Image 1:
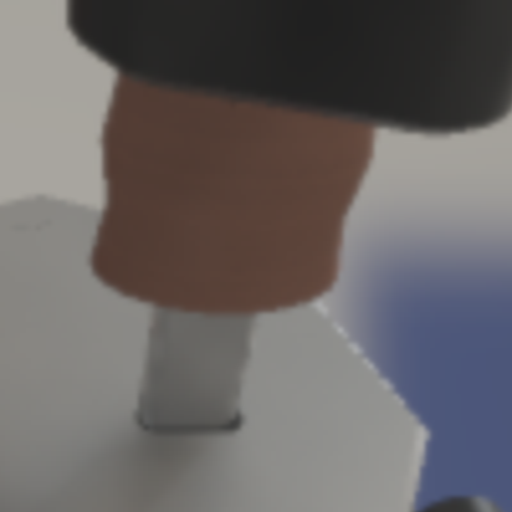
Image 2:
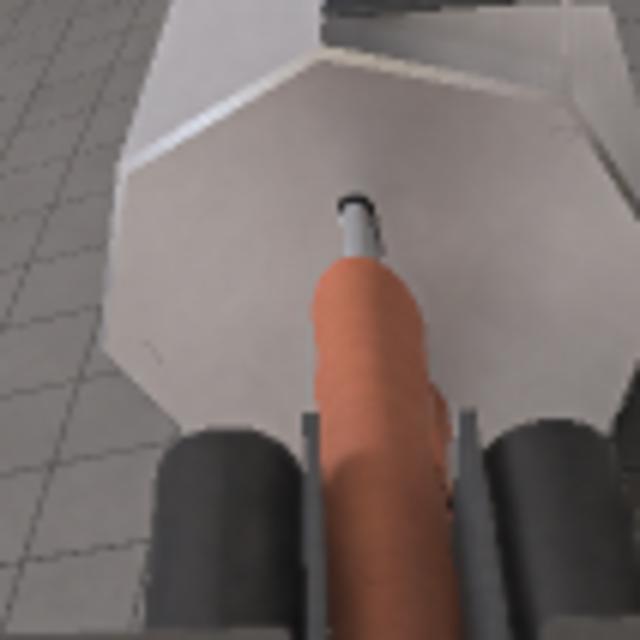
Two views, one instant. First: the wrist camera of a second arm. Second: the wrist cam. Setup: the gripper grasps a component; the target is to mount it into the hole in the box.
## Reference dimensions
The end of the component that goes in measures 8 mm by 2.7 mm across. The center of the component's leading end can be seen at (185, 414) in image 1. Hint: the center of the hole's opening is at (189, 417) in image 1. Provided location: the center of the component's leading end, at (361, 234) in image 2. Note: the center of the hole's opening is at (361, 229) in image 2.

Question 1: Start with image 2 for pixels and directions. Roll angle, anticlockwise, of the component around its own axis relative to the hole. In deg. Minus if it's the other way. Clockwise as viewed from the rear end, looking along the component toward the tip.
2

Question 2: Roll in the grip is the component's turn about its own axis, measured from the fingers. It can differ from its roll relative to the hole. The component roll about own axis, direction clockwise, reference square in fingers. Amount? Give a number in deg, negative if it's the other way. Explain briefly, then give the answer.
Across its tip, its midline runs from (348, 236) to (374, 231)
Square in the fingers, that would run from (347, 234) to (374, 233)
So it's rolled about 13° anticlockwise
Final answer: -13
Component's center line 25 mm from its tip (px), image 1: (235, 168)
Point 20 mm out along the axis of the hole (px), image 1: (225, 214)
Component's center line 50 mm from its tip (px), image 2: (393, 613)
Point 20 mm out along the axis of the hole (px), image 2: (354, 355)
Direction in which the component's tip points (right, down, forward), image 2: [0.00, -0.70, 0.71]
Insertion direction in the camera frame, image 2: [0.07, -0.71, 0.70]
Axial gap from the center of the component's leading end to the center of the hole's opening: 0.3 mm
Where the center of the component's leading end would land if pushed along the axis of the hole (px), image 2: (361, 232)
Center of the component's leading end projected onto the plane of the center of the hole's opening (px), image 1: (185, 417)

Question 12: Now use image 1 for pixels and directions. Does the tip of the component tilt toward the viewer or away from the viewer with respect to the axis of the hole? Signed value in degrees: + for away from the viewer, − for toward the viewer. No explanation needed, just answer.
4

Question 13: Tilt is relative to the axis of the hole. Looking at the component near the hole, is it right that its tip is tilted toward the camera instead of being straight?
No
